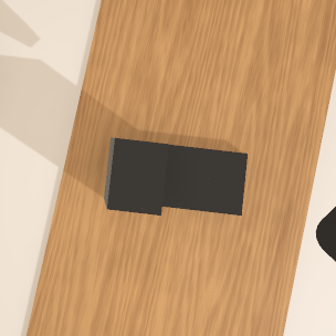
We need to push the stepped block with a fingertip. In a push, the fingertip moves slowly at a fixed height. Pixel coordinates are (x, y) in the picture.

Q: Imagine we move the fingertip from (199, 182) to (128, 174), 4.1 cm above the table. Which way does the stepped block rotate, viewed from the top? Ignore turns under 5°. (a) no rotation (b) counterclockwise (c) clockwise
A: a
